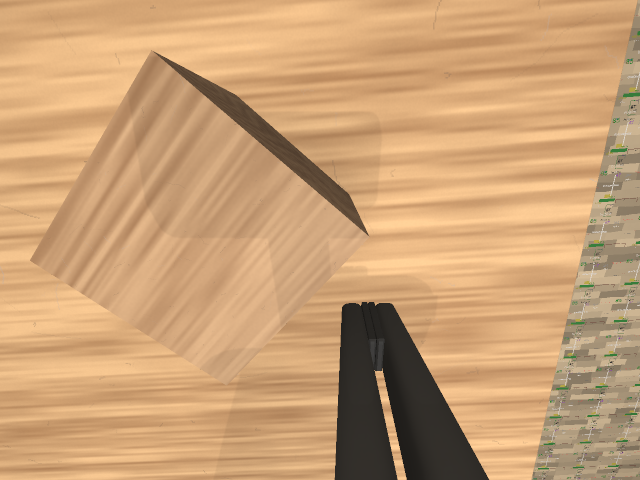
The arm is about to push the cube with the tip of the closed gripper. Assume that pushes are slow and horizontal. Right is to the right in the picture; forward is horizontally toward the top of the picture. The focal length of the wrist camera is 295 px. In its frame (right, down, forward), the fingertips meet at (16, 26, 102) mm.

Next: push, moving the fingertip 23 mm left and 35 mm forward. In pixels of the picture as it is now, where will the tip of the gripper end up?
(297, 216)

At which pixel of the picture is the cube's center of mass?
(232, 218)

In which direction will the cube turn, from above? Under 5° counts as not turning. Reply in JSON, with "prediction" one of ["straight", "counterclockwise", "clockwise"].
{"prediction": "counterclockwise"}

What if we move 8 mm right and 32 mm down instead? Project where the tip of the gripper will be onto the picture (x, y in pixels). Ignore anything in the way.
(373, 276)

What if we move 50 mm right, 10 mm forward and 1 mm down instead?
(517, 290)

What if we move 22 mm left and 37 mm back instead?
(304, 398)
